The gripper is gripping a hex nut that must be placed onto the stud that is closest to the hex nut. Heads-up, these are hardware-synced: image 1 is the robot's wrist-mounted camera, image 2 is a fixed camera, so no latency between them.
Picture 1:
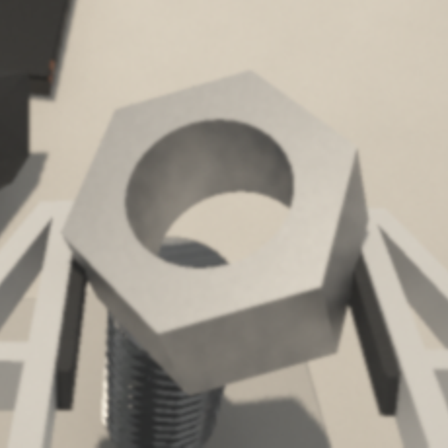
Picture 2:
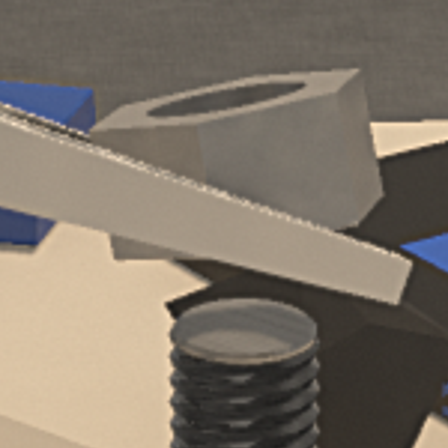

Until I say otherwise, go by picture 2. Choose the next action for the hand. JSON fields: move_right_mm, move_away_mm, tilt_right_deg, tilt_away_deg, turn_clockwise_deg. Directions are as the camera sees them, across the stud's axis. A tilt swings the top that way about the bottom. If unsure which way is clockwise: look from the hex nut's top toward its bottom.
{"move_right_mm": -0.7, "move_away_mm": 5.8, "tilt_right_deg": 10, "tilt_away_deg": -13, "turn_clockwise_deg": 0}
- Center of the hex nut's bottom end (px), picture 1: (233, 260)
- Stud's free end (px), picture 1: (176, 293)
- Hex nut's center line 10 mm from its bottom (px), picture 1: (215, 209)
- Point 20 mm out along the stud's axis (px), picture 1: (191, 197)
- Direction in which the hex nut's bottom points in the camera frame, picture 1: [0.21, 0.69, 0.70]
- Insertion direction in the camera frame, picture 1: [-0.07, 0.70, 0.71]
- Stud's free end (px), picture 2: (244, 325)
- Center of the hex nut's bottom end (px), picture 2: (250, 229)
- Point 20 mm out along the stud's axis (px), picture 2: (244, 147)
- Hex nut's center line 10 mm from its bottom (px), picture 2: (232, 133)
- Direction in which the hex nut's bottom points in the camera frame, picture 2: [0.18, 0.97, 0.16]
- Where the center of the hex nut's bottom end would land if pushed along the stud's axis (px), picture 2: (250, 348)
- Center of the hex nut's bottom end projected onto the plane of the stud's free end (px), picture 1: (220, 320)
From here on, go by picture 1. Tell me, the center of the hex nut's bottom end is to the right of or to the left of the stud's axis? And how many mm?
5.4 mm right
